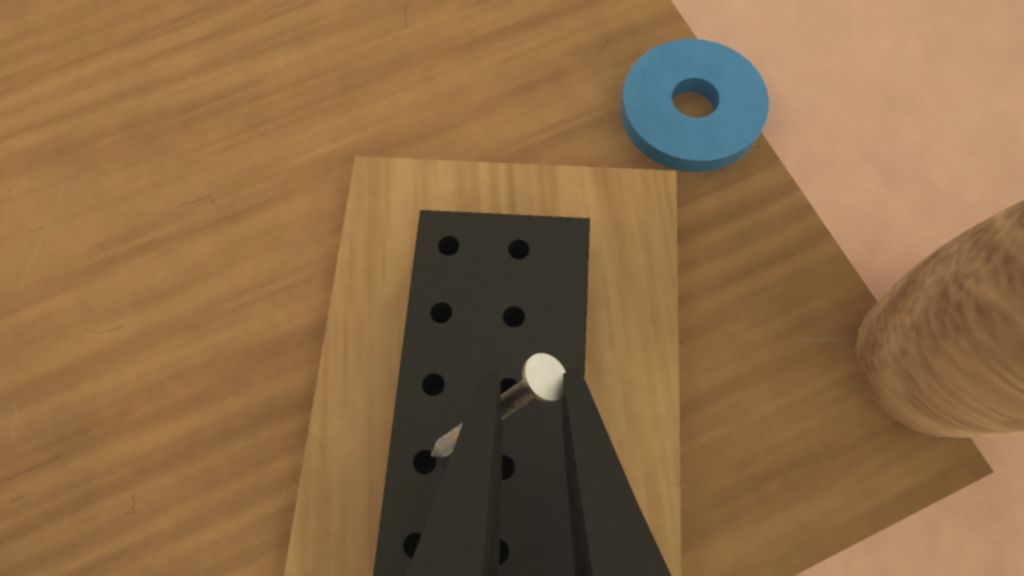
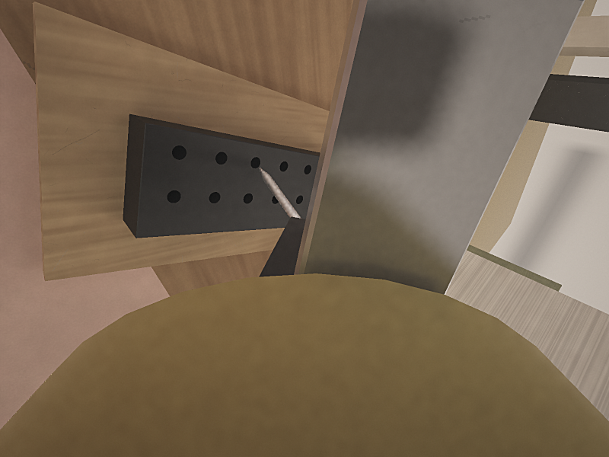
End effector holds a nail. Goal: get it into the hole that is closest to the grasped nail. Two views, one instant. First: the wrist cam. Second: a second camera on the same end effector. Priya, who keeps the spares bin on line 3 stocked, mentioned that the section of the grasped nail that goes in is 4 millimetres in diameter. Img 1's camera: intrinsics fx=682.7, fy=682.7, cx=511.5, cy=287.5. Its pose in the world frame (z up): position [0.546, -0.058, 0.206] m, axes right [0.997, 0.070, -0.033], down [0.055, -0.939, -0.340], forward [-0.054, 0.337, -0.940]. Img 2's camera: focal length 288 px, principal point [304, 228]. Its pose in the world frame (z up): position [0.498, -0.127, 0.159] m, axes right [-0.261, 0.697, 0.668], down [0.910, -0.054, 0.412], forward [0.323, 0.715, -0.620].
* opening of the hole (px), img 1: [424, 461]
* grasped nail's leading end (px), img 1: [432, 455]
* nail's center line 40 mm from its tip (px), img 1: [523, 392]
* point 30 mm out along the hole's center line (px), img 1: [400, 445]
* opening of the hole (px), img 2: [255, 162]
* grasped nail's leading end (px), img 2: [259, 168]
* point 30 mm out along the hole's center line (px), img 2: [297, 182]
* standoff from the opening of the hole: 2 mm
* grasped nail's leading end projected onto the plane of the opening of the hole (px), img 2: [257, 166]
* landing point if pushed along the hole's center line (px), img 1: [433, 455]

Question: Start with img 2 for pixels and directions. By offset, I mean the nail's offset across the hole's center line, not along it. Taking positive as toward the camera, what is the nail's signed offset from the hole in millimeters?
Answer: -2 mm

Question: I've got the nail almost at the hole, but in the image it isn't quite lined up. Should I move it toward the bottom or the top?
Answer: top

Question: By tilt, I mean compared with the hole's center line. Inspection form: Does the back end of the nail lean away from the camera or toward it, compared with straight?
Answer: The back end leans 22.9° away from the camera.

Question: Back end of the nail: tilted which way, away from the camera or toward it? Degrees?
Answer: Away from the camera, 22.9°

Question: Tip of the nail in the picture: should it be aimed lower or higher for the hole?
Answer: lower

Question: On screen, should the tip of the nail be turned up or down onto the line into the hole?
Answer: down
